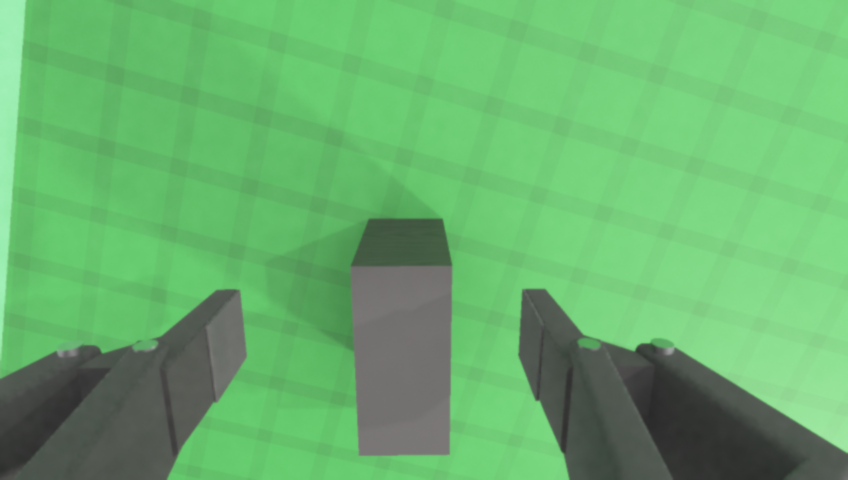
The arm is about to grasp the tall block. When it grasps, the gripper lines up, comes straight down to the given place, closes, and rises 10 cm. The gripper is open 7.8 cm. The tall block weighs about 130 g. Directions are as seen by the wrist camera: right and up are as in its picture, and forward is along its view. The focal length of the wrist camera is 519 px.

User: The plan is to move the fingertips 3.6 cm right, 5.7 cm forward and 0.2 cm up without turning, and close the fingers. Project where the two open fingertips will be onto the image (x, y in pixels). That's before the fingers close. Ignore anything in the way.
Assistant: (386, 295) and (584, 294)

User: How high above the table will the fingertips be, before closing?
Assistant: 2.6 cm

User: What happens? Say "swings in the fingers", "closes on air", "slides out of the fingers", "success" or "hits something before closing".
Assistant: hits something before closing
